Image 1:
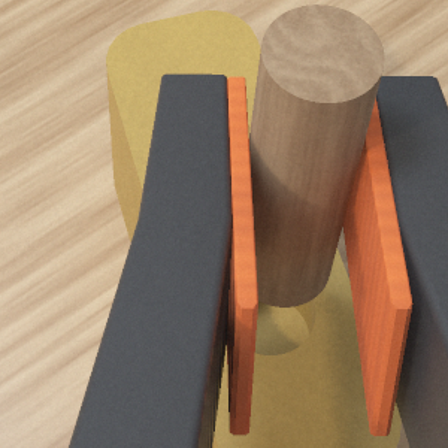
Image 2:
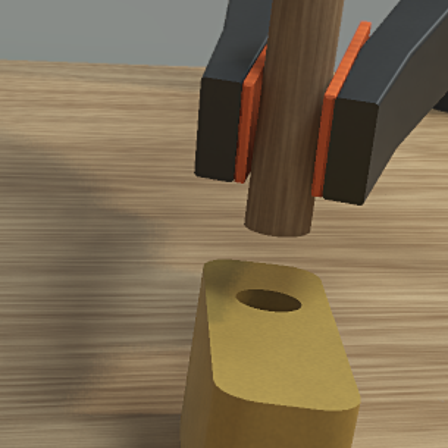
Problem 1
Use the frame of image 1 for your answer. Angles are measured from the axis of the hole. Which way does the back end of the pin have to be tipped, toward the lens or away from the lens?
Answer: Toward the lens
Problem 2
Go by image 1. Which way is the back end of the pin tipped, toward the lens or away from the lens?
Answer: Away from the lens
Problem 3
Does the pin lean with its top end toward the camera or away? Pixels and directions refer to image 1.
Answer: away
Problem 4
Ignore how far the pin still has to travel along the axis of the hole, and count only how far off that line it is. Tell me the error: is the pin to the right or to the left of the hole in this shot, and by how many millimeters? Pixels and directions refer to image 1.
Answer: To the right, 0.7 millimeters
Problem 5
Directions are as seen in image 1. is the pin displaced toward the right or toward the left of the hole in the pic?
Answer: toward the right
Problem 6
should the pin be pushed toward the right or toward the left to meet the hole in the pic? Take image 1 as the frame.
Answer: toward the left
